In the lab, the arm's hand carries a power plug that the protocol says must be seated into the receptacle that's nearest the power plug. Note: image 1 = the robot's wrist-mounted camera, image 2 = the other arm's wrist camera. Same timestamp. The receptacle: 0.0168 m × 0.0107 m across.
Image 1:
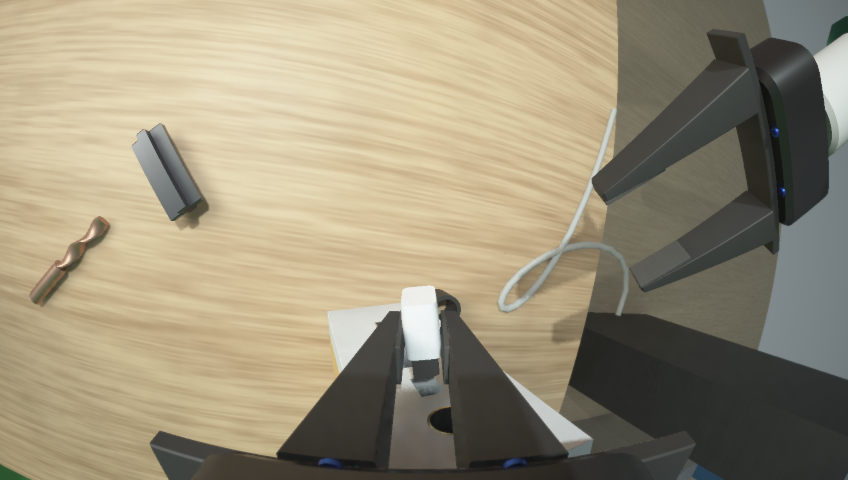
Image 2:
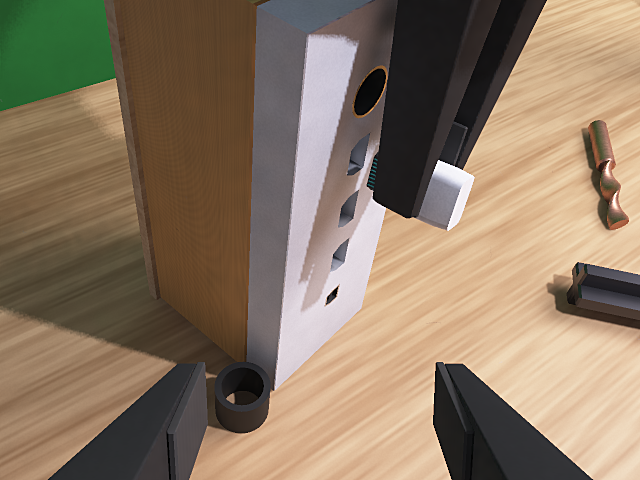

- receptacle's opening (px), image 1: (427, 385)
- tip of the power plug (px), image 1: (426, 367)
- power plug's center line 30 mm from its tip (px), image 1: (419, 304)
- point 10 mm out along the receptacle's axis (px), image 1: (426, 365)
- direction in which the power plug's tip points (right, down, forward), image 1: [0.10, 0.96, 0.25]
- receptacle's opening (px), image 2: (358, 156)
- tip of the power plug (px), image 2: (376, 168)
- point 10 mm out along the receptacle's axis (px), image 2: (379, 170)
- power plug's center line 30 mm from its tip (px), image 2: (451, 199)
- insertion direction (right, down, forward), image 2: [-0.76, -0.53, 0.38]
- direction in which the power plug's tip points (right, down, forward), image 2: [-0.82, -0.41, 0.39]
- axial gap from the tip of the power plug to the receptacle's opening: 8.6 mm
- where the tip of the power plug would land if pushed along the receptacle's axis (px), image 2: (358, 156)
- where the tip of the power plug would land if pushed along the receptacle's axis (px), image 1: (427, 385)

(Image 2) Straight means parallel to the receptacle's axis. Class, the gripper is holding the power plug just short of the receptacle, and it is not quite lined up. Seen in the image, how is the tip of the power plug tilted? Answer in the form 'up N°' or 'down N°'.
down 8°

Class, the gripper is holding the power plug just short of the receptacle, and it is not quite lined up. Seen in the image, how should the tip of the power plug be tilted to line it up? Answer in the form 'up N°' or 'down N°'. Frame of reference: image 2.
up 8°

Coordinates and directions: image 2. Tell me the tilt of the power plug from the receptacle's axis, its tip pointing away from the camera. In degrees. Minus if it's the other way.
0

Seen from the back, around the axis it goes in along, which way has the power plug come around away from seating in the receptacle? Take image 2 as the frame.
Clockwise

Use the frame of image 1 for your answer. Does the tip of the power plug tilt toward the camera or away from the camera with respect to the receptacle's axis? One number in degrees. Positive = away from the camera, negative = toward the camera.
7

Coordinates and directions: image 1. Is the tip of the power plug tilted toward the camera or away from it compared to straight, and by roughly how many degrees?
Away from the camera, 7°
